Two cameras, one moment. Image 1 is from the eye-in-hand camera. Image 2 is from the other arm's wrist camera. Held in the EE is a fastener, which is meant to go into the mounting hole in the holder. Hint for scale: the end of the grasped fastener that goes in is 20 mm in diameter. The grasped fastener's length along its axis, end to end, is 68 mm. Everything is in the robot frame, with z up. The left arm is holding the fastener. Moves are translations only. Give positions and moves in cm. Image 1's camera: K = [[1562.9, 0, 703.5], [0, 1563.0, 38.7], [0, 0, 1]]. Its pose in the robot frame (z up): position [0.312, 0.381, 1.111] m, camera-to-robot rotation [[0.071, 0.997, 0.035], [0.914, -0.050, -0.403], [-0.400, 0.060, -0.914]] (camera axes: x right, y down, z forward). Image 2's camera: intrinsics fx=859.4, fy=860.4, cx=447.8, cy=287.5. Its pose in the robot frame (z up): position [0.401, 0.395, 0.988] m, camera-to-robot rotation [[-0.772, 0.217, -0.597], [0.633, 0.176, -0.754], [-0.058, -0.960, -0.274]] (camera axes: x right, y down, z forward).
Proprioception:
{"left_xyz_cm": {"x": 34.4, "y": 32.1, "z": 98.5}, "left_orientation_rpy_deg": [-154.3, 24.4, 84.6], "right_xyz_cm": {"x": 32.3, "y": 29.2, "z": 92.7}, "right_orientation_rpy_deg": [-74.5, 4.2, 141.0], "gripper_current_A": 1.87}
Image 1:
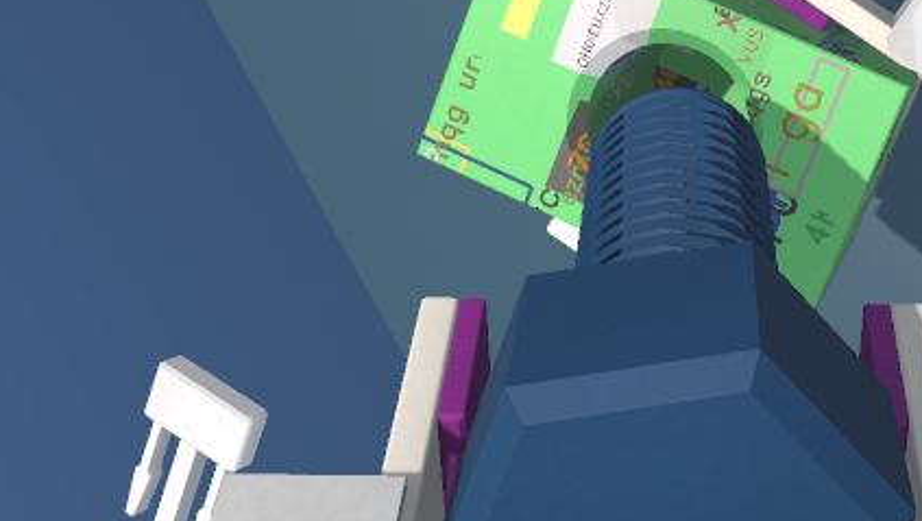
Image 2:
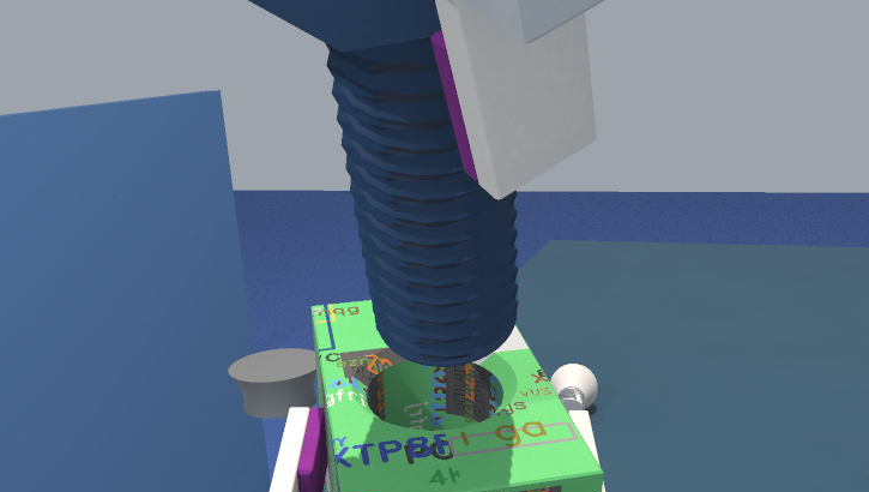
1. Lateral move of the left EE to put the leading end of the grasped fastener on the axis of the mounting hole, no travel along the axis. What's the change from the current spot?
{"x": -0.2, "y": -0.5, "z": 0.1}
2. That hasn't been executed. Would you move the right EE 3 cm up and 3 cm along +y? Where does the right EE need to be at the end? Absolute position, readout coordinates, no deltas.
{"x": 32.3, "y": 32.2, "z": 95.7}
